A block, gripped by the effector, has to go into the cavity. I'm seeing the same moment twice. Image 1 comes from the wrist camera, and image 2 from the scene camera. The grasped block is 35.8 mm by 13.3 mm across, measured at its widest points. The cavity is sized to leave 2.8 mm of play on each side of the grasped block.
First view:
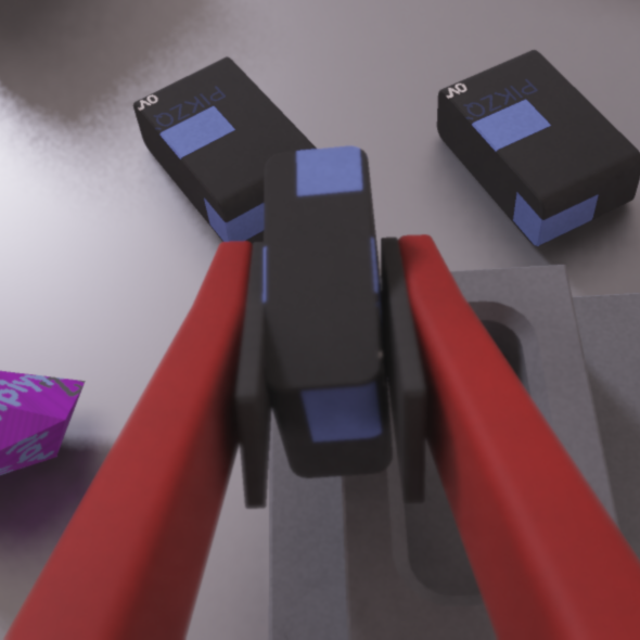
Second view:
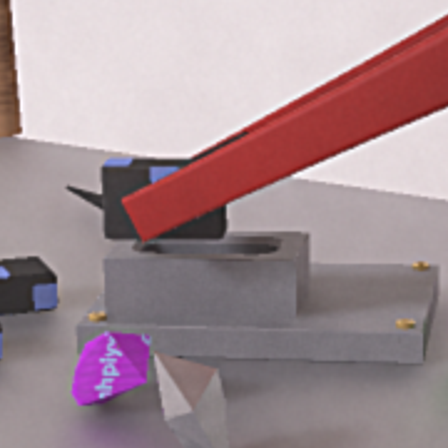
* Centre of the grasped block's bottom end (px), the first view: (336, 356)
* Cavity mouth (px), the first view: (469, 439)
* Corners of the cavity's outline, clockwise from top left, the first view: (390, 317), (519, 310), (564, 585), (411, 592)
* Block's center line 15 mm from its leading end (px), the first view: (325, 292)
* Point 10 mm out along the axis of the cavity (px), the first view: (474, 402)
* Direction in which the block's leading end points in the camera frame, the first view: [0.11, 0.57, 0.81]
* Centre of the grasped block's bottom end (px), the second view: (165, 234)
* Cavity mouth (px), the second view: (207, 244)
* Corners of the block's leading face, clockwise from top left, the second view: (111, 227), (228, 228), (221, 240), (102, 239)
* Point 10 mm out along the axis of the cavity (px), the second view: (206, 212)
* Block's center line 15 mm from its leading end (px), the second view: (163, 185)
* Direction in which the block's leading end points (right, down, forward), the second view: [0.08, 0.95, 0.31]
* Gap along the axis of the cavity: 8 mm
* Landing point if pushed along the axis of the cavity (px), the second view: (166, 258)
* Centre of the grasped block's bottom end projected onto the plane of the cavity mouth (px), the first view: (339, 385)
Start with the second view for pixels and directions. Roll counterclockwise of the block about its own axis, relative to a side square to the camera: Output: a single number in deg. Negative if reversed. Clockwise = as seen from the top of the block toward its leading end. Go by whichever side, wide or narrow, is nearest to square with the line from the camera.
-11
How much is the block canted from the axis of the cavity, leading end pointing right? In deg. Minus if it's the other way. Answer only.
+1
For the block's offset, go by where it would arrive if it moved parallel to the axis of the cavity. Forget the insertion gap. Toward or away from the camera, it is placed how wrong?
Too much toward the camera
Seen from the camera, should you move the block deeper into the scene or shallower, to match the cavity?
Deeper
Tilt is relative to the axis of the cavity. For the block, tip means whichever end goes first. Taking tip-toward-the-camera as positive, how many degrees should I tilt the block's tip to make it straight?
3 degrees
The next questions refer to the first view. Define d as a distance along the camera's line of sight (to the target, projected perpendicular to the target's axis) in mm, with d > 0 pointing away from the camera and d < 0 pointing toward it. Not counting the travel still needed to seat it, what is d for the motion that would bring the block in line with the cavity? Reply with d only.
-8
